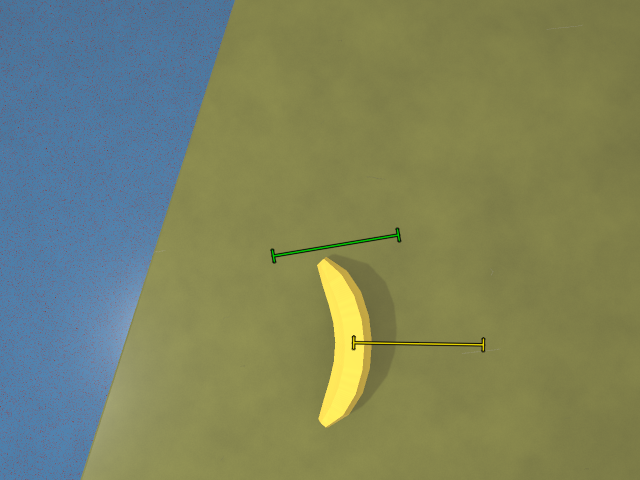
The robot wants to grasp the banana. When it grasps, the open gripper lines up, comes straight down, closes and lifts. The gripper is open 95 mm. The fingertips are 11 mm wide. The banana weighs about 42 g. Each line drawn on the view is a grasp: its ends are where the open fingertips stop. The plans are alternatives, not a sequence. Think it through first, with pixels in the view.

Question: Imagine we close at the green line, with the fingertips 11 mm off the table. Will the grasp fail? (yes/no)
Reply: Open fingertips: (273, 256) and (398, 235)
Way in: clear.
Between the pads: nothing. They close 7 mm to the side of it.
Answer: yes

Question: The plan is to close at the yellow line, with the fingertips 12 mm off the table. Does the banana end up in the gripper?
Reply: Open fingertips: (353, 342) and (483, 344)
Way in: a finger hits the banana at (354, 344).
Answer: No
